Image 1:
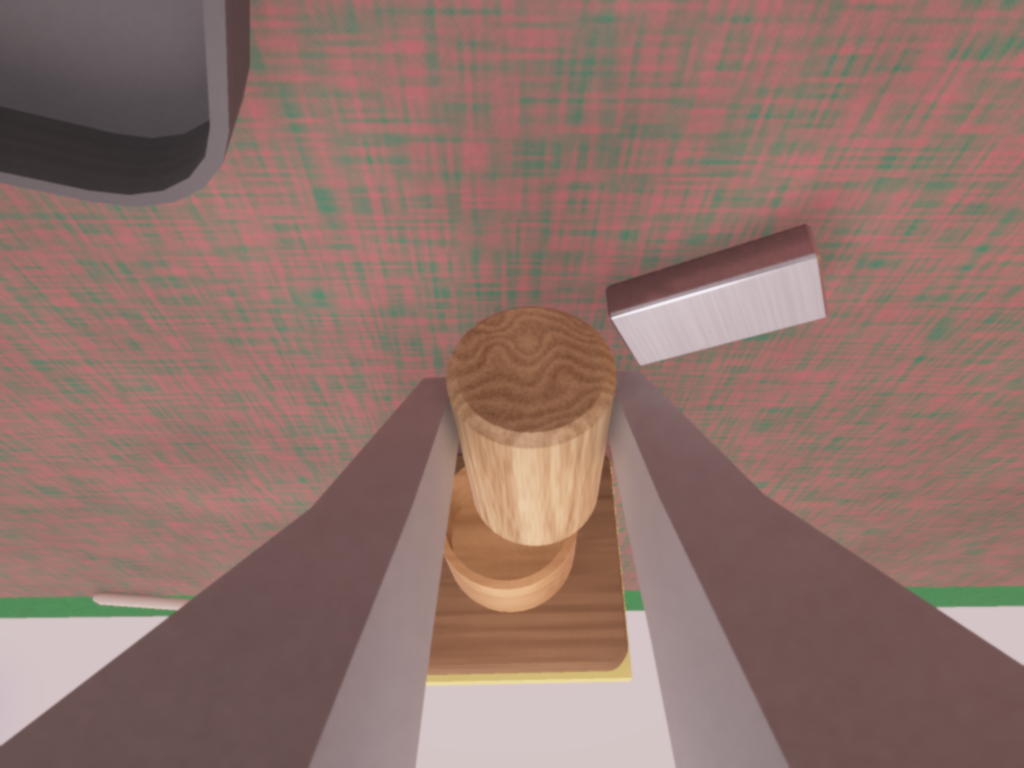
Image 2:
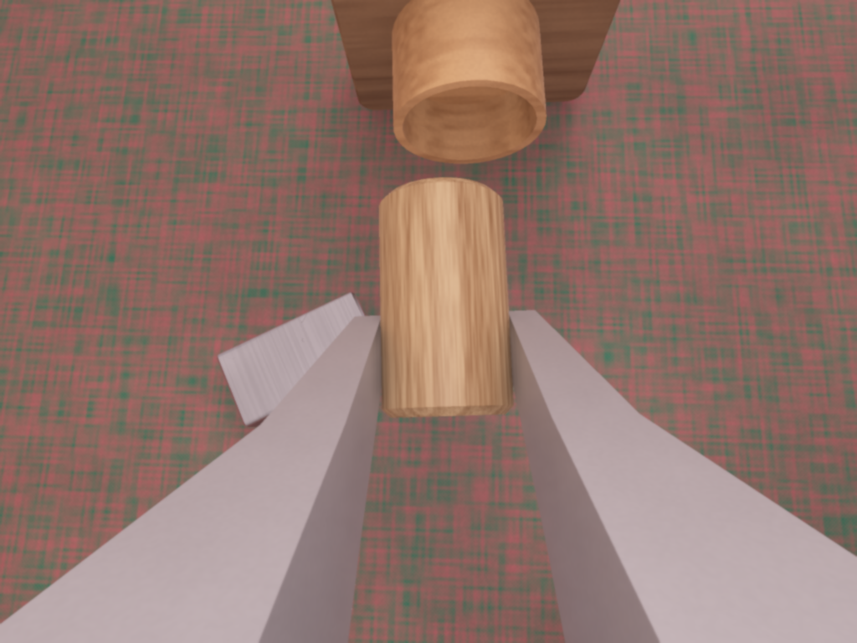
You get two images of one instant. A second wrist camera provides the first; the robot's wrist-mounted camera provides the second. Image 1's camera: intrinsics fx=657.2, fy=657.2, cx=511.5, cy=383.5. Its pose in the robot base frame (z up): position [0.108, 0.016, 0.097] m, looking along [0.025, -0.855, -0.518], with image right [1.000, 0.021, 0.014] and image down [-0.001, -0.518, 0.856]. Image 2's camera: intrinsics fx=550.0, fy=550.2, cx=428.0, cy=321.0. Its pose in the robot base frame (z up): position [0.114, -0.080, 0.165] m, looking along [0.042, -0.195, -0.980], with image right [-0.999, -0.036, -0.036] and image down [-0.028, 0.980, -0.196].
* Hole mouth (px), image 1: x=506, y=517
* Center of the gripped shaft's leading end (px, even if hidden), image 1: x=534, y=487
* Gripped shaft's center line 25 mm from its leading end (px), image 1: x=533, y=441
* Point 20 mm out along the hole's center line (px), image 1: x=502, y=489
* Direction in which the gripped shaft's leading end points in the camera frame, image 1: [0.04, 0.54, 0.84]
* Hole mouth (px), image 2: x=469, y=127
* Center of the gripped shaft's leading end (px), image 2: x=440, y=200
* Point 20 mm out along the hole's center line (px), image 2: x=472, y=199
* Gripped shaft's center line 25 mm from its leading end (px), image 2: x=443, y=296
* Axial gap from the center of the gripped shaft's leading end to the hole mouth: 19.7 mm
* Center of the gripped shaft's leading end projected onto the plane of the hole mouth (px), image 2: x=438, y=129
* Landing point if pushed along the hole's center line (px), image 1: x=535, y=514
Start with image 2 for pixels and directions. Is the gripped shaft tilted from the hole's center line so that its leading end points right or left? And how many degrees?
0°
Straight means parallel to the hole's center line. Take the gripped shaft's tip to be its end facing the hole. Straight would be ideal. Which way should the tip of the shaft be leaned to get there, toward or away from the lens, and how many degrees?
Away from the lens, 2°
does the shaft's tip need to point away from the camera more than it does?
yes
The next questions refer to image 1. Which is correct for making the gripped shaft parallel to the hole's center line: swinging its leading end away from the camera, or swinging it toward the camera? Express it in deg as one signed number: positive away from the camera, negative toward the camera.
2
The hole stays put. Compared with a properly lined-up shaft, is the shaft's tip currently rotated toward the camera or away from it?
The tip is rotated 2° toward the camera.
